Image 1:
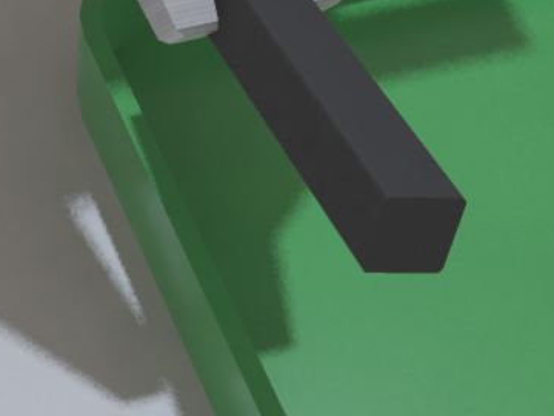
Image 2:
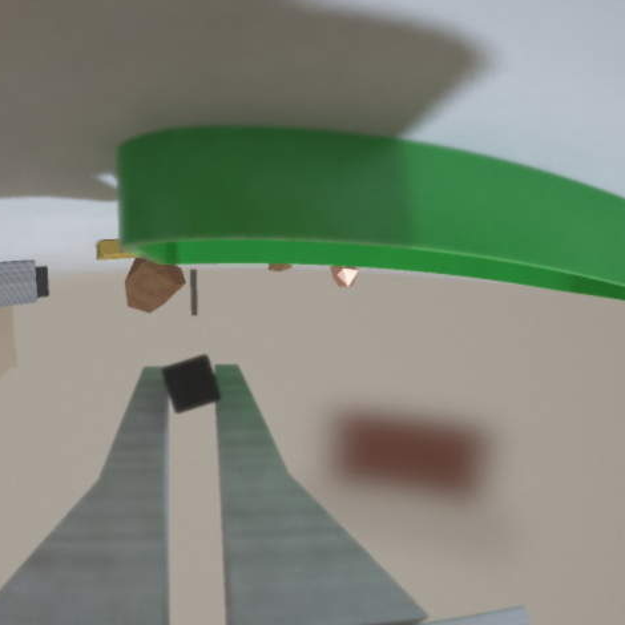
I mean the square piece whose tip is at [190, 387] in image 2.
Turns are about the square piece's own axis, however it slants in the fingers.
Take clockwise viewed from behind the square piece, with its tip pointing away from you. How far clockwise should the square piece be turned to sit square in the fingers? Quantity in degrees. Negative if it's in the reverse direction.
+16.0

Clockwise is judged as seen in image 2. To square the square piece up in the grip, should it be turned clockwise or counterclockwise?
Clockwise

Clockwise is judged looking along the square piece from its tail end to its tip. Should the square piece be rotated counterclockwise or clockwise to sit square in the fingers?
Clockwise

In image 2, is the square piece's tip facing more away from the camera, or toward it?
Away
